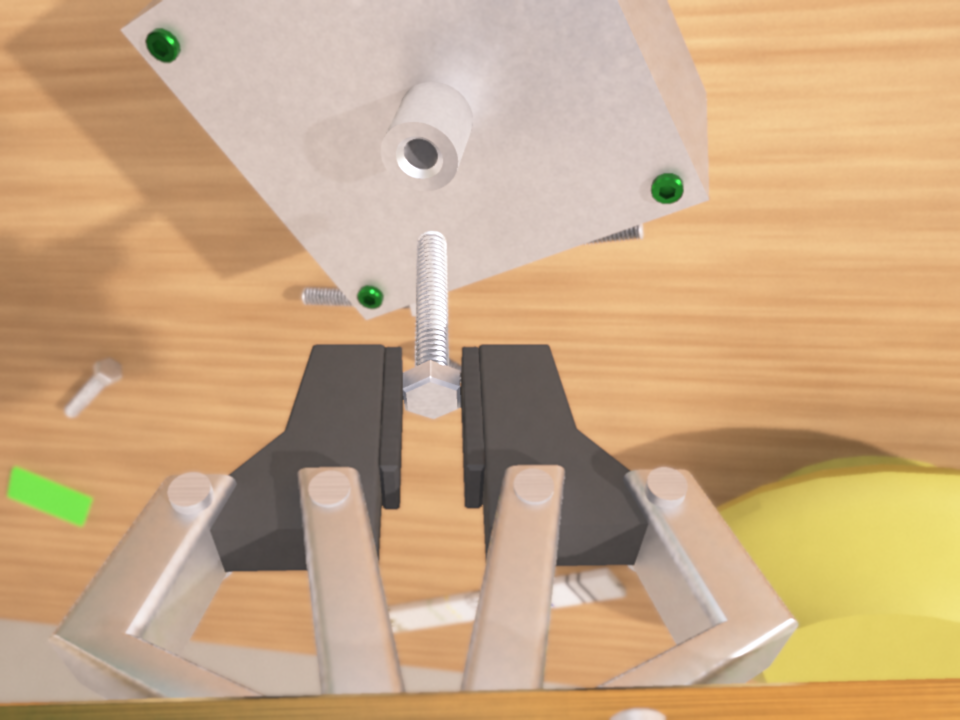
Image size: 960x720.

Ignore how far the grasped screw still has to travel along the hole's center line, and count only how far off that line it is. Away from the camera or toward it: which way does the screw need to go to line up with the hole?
toward
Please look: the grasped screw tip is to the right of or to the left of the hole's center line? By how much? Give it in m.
Right, 0.0067 m
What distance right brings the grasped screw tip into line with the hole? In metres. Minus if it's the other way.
-0.0067
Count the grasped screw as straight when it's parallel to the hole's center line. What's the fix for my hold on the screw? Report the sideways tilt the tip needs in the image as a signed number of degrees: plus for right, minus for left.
12°
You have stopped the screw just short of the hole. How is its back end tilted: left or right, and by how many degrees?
Right, 12°
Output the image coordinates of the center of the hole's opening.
(419, 157)
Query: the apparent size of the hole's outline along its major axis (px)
36 px
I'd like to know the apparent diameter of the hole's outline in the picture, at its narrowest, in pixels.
29 px
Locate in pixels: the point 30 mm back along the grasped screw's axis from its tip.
(431, 375)
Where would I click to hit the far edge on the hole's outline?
(414, 171)
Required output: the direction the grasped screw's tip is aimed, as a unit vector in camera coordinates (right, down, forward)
[-0.04, -0.73, 0.69]
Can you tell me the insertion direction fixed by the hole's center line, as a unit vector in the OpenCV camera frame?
[0.17, -0.71, 0.69]
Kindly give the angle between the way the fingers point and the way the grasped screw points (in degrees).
0 deg
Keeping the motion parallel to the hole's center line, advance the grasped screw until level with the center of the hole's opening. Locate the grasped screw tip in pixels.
(439, 218)
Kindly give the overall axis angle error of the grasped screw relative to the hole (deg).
12 deg
